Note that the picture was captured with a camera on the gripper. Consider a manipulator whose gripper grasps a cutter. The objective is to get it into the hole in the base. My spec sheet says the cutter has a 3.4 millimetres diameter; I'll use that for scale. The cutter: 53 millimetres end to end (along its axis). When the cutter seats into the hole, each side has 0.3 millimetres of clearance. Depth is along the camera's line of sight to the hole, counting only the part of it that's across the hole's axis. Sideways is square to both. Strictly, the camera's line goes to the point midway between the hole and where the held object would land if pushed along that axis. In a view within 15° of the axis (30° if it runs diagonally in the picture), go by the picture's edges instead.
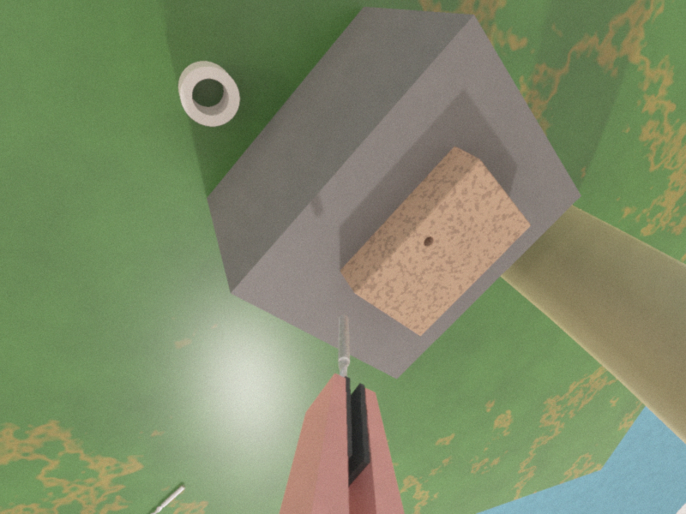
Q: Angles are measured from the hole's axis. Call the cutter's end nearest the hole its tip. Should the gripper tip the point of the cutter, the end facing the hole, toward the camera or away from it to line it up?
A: Toward the camera
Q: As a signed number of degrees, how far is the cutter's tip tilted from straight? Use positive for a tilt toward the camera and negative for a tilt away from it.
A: -19°
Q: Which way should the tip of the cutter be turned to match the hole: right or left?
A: Left
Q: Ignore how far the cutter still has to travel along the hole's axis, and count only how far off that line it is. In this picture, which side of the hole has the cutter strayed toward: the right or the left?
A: It has strayed toward the left.
